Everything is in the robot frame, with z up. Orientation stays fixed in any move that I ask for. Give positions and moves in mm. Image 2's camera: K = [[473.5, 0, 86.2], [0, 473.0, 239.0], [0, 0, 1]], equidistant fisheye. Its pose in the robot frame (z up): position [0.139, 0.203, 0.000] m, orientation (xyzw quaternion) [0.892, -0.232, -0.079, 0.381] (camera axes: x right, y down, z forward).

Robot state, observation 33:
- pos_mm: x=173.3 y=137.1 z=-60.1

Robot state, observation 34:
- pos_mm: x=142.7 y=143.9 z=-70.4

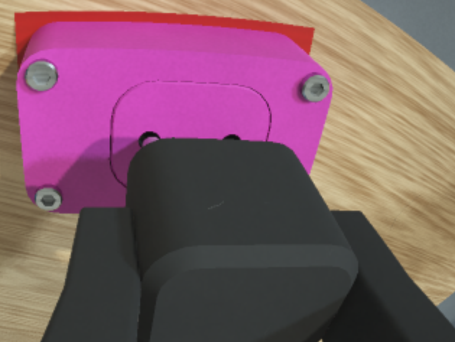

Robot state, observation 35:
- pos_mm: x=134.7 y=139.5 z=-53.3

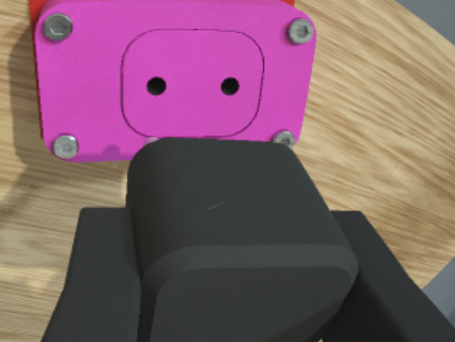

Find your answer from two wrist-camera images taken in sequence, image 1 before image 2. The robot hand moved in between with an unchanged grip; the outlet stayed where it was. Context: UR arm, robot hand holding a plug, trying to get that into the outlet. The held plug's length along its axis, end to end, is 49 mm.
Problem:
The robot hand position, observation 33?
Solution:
x=173.3 y=137.1 z=-60.1
